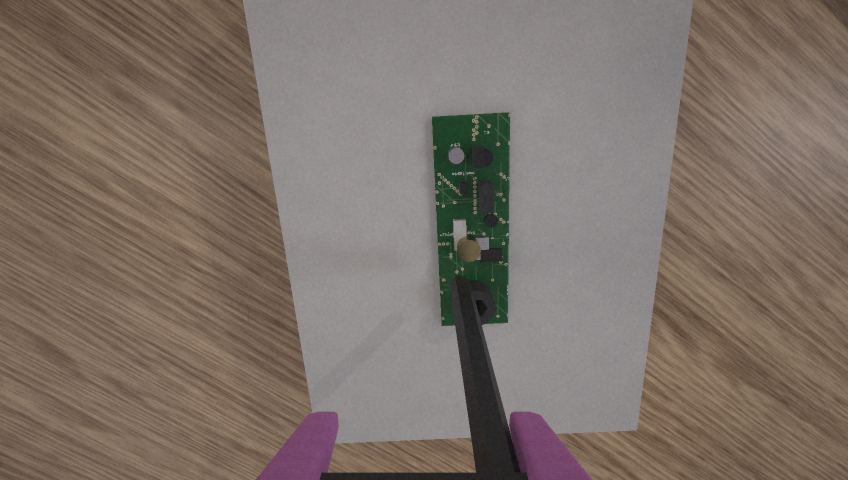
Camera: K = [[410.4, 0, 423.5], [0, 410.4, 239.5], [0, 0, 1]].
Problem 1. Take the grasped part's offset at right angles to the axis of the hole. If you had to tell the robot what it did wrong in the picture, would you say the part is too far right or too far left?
I'd say it's too far left.
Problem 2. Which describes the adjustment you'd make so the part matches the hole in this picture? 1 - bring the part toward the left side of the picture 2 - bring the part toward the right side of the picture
2
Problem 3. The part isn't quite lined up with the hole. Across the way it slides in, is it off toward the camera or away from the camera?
toward
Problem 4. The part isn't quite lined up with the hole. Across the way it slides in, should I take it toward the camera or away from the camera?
away
